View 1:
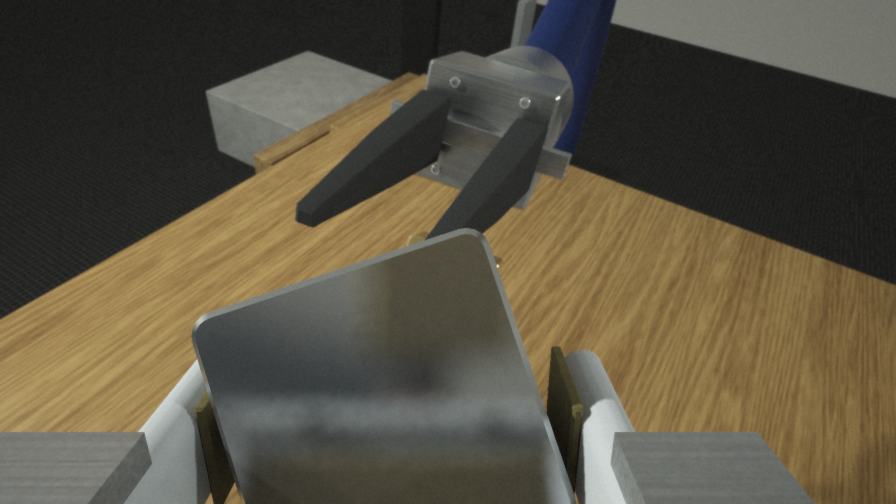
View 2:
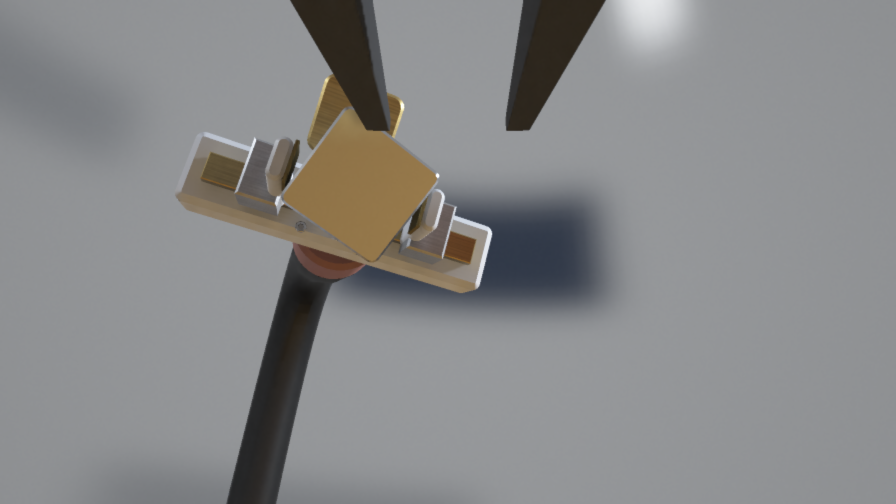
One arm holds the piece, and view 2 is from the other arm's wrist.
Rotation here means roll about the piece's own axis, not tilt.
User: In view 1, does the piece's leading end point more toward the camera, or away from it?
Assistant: Away

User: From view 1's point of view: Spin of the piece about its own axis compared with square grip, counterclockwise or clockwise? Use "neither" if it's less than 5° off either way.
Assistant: Counterclockwise

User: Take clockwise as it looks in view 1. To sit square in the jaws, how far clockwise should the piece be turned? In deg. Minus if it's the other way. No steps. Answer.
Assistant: +18
